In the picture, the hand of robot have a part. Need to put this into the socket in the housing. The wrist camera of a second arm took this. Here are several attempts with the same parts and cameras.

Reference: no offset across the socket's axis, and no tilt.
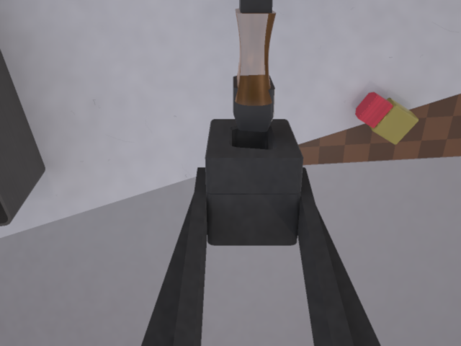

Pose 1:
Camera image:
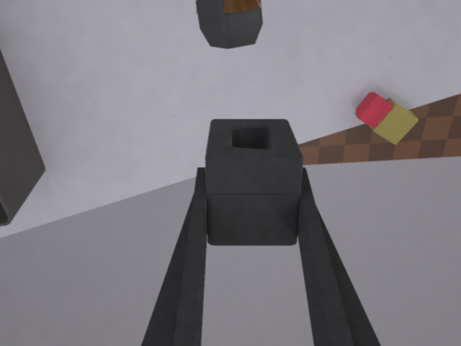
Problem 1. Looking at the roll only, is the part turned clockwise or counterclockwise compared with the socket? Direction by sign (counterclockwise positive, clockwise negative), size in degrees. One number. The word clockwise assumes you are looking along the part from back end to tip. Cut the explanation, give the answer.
28.6

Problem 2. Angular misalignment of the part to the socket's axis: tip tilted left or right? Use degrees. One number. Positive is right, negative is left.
7.6

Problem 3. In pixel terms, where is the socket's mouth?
[251, 135]

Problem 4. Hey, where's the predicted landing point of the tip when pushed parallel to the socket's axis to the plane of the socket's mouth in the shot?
[230, 133]

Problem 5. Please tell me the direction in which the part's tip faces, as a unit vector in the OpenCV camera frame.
[0.13, 0.90, 0.40]

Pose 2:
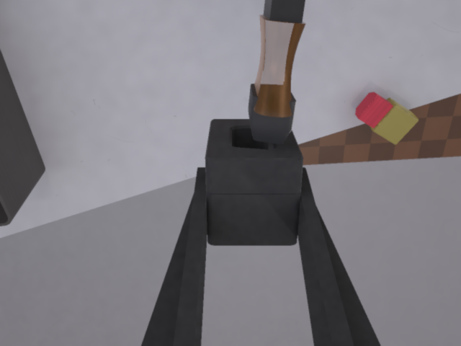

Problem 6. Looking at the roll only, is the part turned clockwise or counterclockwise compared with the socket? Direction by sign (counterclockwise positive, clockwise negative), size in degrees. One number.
0.0

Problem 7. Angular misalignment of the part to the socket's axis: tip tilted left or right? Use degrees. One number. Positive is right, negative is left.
-4.9

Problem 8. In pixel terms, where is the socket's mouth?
[251, 135]

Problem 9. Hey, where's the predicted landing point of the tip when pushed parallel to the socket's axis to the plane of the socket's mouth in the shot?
[266, 141]

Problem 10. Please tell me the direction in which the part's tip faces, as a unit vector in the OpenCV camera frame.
[-0.09, 0.92, 0.39]

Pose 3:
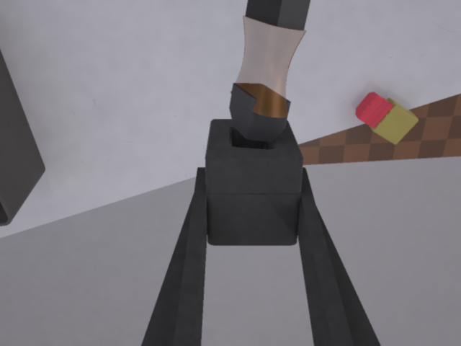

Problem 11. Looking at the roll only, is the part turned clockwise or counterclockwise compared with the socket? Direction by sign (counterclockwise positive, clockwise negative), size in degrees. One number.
20.7

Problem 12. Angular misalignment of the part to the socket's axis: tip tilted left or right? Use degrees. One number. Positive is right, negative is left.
-9.2

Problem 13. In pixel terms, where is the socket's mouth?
[251, 135]

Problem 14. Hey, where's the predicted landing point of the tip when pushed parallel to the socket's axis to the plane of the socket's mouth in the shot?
[251, 136]

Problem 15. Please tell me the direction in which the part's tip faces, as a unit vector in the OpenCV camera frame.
[-0.16, 0.90, 0.39]

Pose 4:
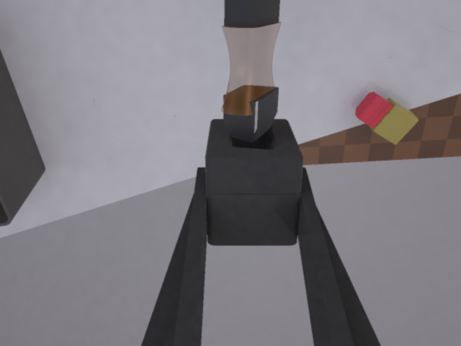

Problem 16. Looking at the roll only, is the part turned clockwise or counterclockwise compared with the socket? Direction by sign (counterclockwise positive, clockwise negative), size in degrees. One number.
-24.9

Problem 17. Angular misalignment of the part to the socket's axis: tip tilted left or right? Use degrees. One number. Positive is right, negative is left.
-0.8

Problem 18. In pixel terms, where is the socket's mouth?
[251, 135]

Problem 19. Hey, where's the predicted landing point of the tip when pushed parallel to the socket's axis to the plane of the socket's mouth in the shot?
[249, 133]

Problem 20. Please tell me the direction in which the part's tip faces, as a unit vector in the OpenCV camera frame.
[-0.01, 0.92, 0.40]

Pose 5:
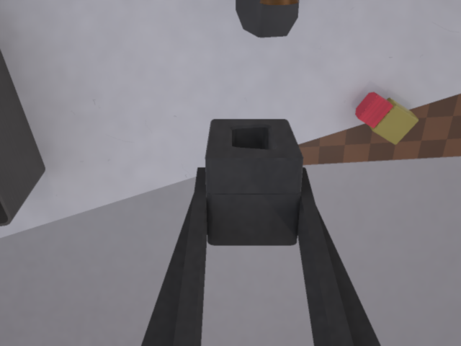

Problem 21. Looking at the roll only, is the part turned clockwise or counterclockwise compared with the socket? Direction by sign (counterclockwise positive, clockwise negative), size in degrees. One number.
21.7

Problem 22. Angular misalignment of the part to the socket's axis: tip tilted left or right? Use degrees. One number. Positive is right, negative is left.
0.1

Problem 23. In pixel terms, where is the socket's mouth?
[251, 135]

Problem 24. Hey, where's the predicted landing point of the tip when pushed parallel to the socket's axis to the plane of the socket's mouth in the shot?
[260, 131]

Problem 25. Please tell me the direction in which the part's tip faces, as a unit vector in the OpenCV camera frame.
[0.01, 0.85, 0.52]

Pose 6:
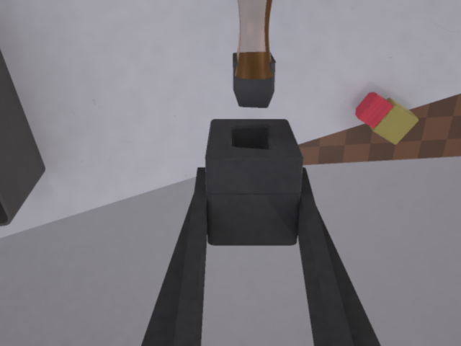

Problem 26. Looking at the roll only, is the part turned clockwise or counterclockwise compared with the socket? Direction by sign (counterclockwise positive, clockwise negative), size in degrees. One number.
0.0

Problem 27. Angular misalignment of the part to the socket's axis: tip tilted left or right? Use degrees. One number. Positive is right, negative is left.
0.4

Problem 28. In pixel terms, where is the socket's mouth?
[251, 135]

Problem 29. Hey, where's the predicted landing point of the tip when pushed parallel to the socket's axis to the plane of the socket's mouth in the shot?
[251, 136]

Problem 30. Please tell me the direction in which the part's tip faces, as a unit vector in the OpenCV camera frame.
[0.01, 0.92, 0.40]

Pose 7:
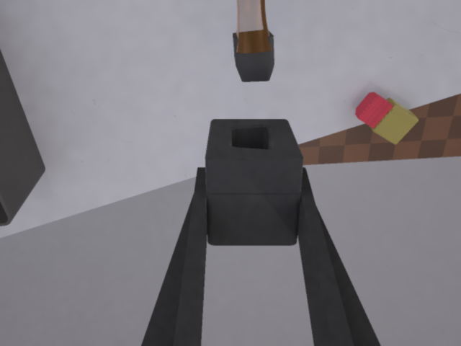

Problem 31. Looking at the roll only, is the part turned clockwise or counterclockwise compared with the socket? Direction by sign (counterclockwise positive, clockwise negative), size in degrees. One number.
1.1

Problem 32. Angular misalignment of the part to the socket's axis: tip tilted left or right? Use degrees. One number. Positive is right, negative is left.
4.5

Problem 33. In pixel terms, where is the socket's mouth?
[251, 135]

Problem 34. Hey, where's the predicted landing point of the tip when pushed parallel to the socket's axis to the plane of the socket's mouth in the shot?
[253, 125]

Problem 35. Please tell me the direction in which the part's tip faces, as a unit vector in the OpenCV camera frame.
[0.08, 0.91, 0.40]
